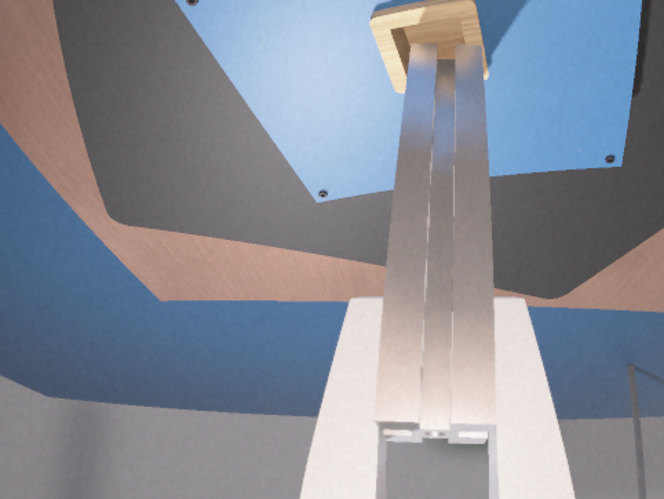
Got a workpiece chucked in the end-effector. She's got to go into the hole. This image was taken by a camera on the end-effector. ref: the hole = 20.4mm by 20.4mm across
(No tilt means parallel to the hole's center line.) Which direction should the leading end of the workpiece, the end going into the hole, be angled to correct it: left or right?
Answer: left

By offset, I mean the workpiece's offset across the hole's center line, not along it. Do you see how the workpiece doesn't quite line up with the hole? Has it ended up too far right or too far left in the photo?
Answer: It's ended up too far right.

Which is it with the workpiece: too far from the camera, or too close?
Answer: Too far from the camera, 4.5 mm.

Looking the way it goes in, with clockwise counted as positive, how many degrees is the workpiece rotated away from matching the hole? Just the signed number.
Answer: +12

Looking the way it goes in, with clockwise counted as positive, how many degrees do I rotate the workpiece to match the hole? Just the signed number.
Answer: -12

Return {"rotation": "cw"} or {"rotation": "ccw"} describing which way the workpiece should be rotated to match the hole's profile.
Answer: {"rotation": "ccw"}
